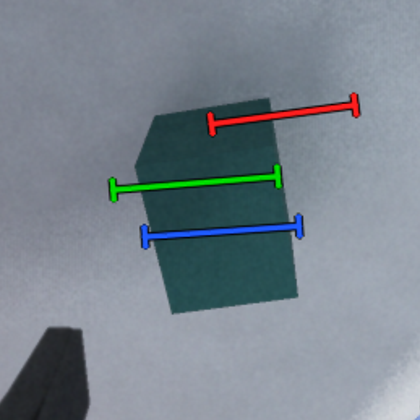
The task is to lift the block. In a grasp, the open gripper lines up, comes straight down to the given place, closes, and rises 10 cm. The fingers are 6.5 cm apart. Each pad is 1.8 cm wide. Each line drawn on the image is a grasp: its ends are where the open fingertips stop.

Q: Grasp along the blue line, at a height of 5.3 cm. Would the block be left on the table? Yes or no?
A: No
